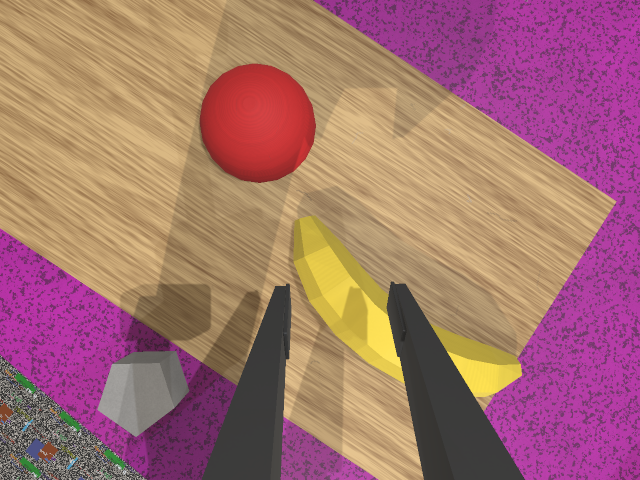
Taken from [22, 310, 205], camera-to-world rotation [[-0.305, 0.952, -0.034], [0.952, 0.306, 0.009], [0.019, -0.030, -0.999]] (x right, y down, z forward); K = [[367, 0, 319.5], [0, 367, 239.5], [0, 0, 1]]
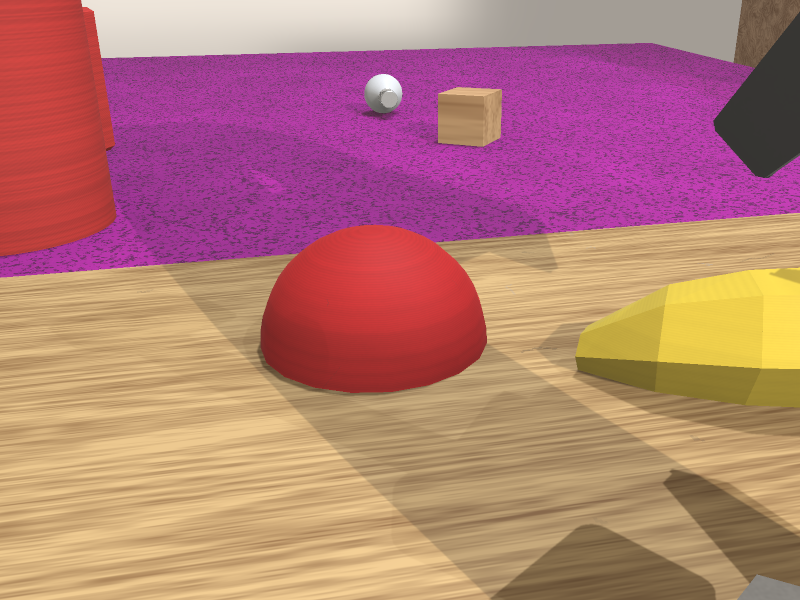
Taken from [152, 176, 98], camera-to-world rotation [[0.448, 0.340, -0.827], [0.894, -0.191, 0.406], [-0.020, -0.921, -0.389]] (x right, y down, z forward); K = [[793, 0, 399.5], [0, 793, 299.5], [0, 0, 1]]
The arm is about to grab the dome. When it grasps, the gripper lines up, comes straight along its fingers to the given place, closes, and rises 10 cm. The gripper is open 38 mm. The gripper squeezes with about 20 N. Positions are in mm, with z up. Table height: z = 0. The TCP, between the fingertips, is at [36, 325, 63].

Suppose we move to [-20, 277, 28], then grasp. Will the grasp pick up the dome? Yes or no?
No
